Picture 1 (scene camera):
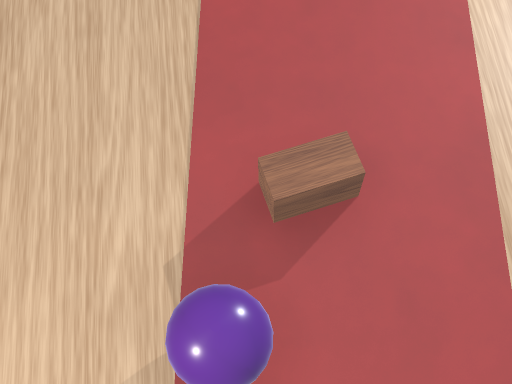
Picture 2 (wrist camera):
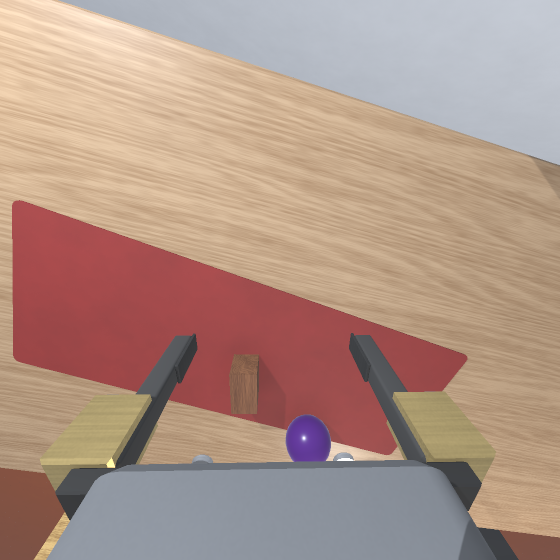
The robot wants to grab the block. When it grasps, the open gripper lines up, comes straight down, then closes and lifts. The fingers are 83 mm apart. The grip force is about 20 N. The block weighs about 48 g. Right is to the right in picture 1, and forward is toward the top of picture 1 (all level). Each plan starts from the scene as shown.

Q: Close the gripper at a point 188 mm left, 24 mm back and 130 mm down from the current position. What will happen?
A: It's held firmly, and lifts cleanly.

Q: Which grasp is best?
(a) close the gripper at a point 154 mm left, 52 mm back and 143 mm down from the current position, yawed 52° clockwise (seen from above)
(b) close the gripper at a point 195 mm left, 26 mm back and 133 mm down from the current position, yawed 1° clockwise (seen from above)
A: (b)

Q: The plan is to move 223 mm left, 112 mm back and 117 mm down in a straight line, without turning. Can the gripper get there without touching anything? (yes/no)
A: no

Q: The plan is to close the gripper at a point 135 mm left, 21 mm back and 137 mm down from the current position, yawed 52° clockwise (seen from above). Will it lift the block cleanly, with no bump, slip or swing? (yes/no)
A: no

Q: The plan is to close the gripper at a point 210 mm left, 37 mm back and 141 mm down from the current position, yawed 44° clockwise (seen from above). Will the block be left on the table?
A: Yes

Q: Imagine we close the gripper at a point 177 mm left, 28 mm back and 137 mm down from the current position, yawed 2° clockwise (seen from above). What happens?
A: It's held firmly, and lifts cleanly.

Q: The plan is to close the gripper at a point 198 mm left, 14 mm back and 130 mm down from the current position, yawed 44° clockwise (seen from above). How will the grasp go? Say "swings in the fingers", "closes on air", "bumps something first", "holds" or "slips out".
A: slips out

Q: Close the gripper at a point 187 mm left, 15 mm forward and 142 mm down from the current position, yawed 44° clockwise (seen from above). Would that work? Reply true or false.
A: false

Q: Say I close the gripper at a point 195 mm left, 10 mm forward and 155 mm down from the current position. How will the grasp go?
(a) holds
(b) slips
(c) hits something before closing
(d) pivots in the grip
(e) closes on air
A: c

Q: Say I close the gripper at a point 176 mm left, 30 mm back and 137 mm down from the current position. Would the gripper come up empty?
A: No

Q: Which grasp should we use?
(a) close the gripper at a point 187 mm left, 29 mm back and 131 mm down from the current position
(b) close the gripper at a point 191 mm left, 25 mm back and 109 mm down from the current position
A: (a)
